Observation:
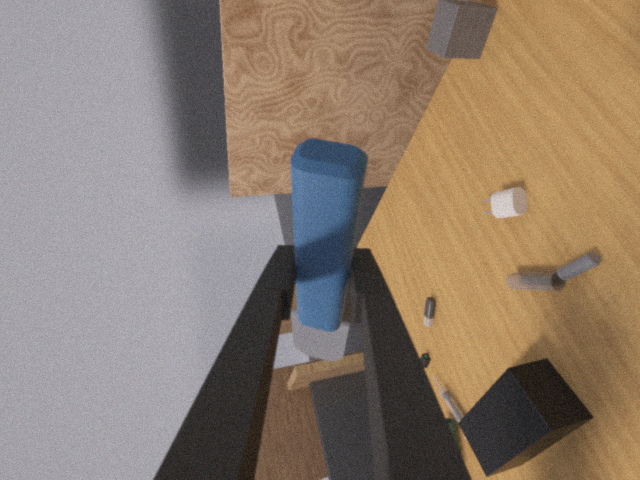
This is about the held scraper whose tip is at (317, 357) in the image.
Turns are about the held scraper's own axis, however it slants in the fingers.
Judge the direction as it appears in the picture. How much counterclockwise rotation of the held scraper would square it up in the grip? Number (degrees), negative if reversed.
+12
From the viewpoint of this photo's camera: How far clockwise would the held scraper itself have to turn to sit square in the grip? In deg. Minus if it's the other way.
-12
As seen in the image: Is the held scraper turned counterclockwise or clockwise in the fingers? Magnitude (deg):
12° clockwise
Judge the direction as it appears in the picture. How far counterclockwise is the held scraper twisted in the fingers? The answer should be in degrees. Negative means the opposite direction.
-12
